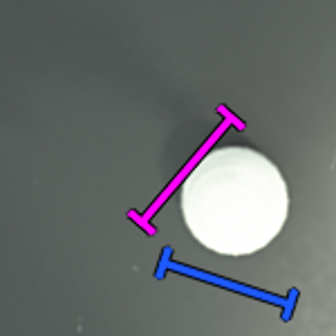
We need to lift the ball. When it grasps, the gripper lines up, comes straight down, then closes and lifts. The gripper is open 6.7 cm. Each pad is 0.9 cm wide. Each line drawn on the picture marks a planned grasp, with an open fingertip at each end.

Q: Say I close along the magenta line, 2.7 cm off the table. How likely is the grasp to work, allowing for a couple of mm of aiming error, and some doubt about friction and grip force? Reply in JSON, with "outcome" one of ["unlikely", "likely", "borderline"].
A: {"outcome": "unlikely"}
